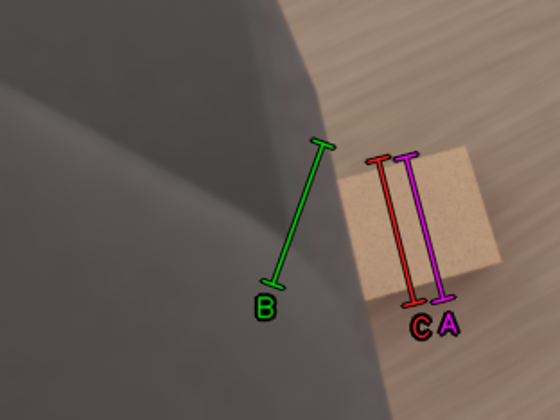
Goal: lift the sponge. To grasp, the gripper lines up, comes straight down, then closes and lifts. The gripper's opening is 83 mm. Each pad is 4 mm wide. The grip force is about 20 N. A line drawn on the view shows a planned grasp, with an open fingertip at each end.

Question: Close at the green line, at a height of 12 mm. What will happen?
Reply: It slips out as the fingers close.
